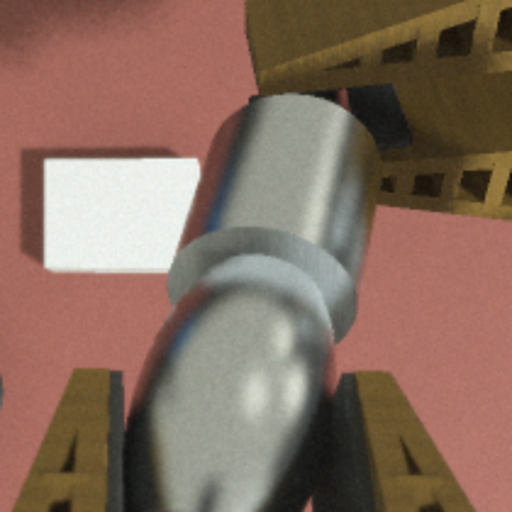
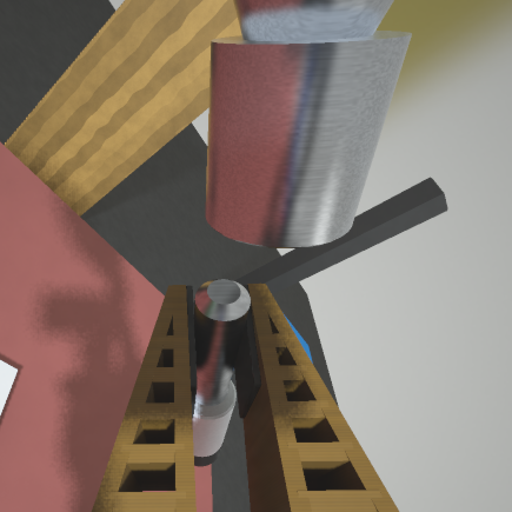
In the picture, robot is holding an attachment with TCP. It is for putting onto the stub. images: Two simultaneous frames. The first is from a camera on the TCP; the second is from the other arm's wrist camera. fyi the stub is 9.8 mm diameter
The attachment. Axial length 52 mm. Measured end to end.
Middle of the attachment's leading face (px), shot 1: (292, 173)
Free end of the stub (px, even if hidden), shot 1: (322, 159)
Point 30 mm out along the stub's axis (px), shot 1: (348, 324)
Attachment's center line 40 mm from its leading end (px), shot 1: (223, 442)
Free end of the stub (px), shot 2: (223, 291)
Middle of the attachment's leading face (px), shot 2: (276, 216)
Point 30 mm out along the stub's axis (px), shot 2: (254, 95)
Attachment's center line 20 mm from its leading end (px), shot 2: (304, 47)
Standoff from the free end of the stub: 11.2 mm
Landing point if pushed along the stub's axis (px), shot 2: (261, 269)
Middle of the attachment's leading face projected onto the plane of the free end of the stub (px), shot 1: (284, 117)

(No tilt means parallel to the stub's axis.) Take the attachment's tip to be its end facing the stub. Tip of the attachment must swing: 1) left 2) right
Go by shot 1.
1

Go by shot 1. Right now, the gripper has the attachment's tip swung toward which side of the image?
Right

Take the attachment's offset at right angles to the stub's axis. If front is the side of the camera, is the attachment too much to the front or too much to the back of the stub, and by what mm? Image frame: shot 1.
Too much to the front, 7.9 mm.

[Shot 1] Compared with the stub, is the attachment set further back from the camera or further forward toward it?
Further forward

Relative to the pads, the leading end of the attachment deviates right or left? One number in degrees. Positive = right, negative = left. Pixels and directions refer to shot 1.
14.6
